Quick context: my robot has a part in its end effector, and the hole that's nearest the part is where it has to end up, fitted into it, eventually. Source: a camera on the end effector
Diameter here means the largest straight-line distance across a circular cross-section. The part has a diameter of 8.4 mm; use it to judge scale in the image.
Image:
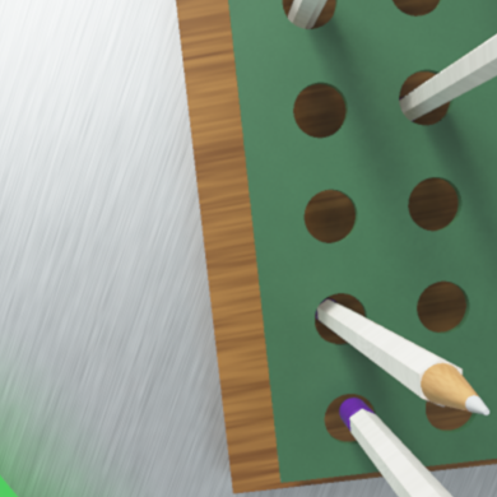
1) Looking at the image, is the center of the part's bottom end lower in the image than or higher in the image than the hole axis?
higher

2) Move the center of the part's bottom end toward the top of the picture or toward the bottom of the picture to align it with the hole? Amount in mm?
down, 3.0 mm
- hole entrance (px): (350, 419)
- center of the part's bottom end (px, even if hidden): (352, 410)
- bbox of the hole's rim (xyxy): [324, 393, 376, 444]
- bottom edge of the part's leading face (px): (352, 421)
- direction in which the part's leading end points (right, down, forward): [0.00, -0.11, 0.99]
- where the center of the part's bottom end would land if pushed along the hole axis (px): (351, 409)
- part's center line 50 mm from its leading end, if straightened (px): (397, 464)
